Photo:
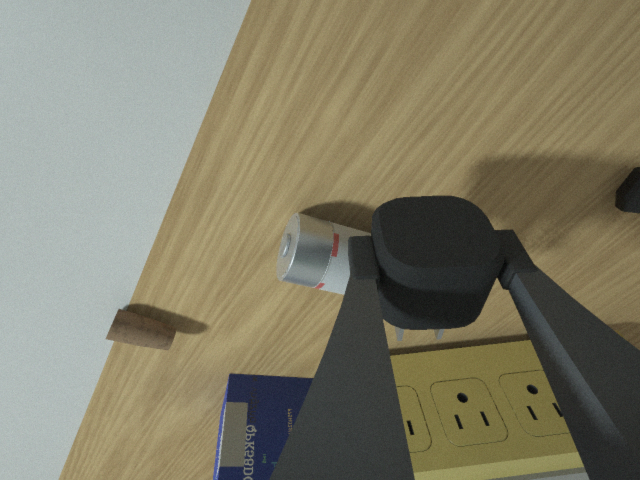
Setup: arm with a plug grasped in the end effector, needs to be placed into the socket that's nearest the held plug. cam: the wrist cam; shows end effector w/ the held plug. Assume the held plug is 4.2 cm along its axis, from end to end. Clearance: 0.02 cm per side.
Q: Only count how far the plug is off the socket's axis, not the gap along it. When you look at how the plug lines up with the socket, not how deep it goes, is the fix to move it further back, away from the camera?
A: Yes

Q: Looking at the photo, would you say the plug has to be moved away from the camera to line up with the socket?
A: Yes

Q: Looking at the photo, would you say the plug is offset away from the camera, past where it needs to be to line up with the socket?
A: No

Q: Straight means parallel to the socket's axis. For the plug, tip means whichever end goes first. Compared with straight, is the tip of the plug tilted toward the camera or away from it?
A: The tip is tilted 3.7° away from the camera.

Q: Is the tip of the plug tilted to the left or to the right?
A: The tip is tilted to the left.

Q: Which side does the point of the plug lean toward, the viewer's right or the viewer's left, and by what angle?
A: The viewer's left, 1.7°

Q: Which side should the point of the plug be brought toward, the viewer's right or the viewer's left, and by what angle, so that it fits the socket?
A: The viewer's right, 1.7°

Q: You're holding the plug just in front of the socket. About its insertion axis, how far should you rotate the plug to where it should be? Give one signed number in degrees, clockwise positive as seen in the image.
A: -4.5°
